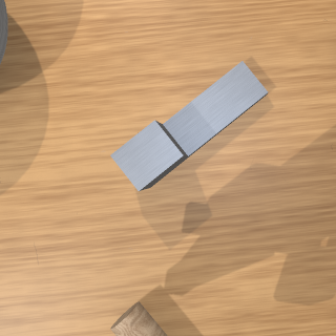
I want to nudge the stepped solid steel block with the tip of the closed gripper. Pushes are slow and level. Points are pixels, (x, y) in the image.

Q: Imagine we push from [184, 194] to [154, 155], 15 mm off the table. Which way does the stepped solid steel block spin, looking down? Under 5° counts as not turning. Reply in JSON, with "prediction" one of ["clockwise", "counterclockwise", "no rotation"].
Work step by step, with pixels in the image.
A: In the image, it goes mostly up.
The center of mass is at [174, 139].
The push's line passes left of the center of mass.
Pushing up, left of the center of mass, turns it clockwise.
Answer: {"prediction": "clockwise"}
